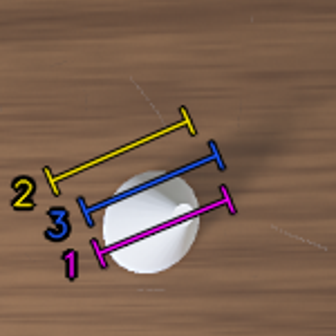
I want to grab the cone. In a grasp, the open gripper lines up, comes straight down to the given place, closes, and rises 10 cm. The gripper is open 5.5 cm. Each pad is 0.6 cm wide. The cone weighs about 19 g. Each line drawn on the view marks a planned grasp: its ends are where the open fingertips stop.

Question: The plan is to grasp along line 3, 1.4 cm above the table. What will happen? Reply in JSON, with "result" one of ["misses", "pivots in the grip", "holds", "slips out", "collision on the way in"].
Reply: {"result": "slips out"}
